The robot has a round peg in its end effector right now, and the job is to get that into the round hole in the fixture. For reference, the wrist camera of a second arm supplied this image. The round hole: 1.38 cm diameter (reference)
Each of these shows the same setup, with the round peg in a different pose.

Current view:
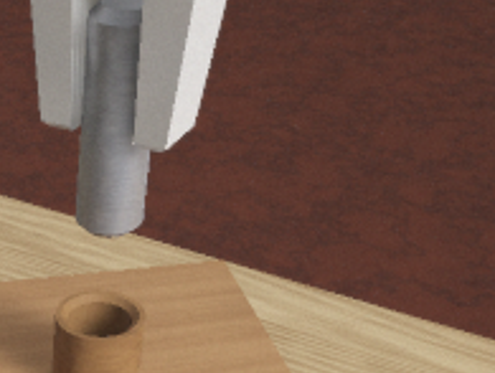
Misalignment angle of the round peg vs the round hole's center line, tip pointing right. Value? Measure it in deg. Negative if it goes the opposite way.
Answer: 0
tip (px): (108,225)

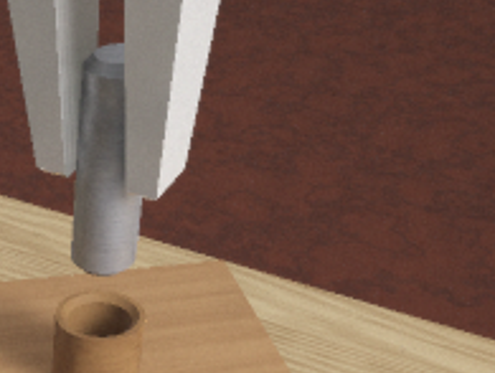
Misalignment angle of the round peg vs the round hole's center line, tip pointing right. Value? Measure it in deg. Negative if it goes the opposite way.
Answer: 0
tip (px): (102,264)

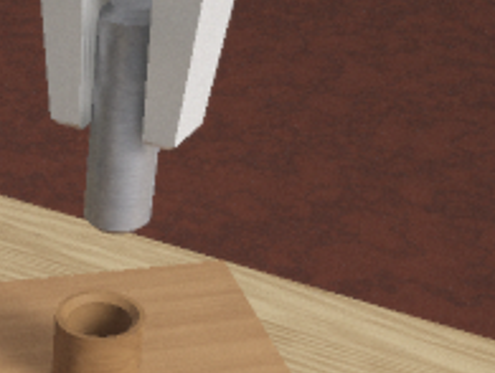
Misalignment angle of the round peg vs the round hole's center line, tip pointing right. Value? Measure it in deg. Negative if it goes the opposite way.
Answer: 0
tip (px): (116,222)

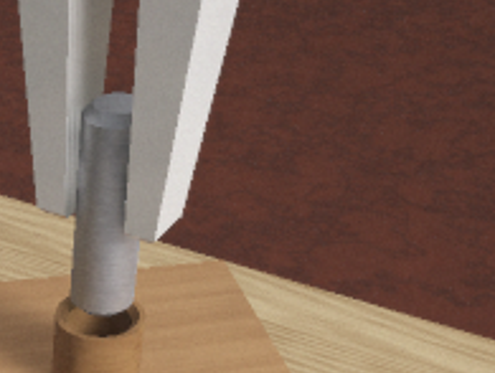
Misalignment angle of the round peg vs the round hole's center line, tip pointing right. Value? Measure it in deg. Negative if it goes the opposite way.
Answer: 0
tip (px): (101,303)

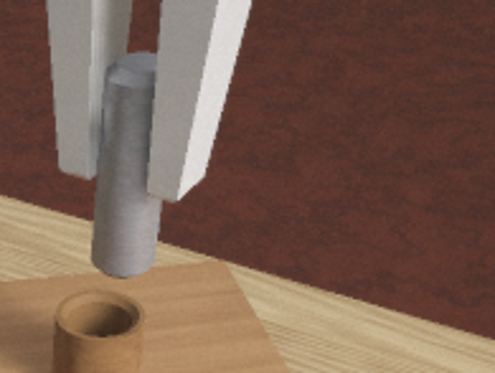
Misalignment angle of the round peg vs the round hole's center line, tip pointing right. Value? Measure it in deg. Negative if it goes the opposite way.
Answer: 0
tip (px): (121,266)

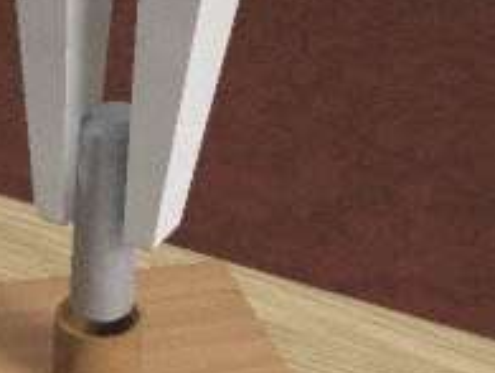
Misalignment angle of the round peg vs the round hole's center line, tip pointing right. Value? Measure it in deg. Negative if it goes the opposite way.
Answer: 0
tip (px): (99,310)

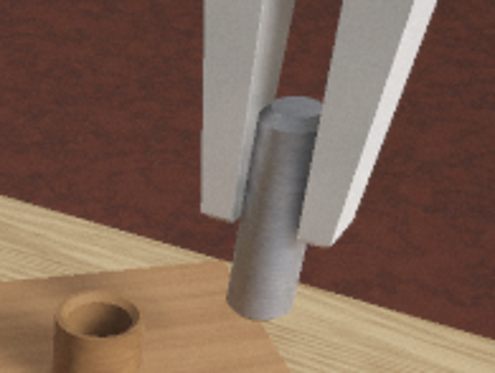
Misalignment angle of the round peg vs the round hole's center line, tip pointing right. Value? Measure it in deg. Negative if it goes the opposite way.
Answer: 0
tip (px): (257,308)

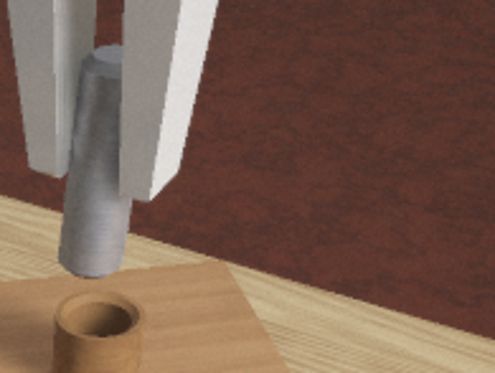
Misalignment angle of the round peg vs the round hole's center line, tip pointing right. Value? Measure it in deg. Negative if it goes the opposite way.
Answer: -3
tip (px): (88,267)
